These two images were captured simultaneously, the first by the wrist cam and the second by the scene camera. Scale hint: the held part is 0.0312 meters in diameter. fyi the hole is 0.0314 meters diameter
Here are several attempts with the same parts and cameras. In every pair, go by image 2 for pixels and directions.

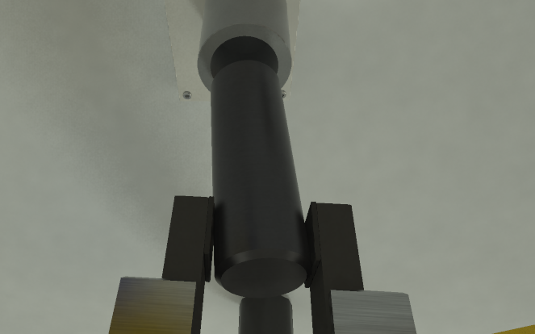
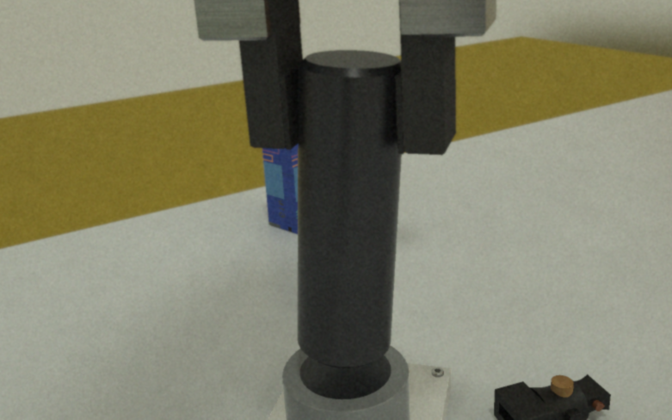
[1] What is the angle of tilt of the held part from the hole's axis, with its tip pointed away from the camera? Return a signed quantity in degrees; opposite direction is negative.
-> 1
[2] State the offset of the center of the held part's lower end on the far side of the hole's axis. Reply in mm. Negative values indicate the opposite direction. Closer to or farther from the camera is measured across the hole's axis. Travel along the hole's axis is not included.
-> -2.2
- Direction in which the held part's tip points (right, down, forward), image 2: [-0.02, 0.94, 0.34]
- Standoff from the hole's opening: 12.1 mm

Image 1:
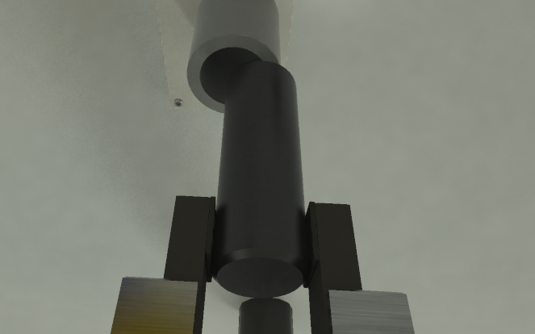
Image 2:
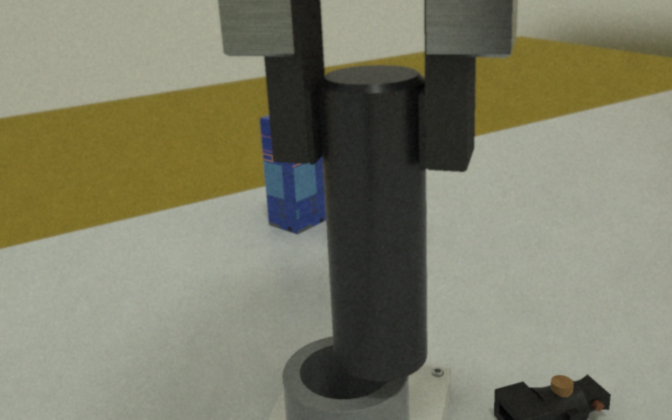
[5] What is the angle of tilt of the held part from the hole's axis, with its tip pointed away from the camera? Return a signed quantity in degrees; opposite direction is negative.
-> 0
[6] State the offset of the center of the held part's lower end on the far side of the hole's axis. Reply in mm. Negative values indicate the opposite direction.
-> -3.5
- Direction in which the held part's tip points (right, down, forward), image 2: [0.05, 0.95, 0.32]
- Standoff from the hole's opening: 7.1 mm
